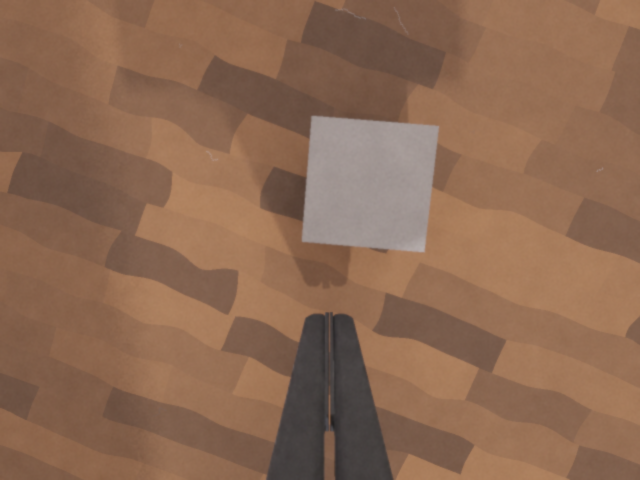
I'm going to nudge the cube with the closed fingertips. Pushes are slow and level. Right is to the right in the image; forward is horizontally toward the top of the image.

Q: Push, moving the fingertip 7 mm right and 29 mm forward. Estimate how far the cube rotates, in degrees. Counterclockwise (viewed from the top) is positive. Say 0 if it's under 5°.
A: 0

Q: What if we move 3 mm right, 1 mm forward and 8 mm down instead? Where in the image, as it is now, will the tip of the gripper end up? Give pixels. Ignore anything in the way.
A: [337, 310]

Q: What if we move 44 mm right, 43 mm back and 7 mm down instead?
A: [462, 442]
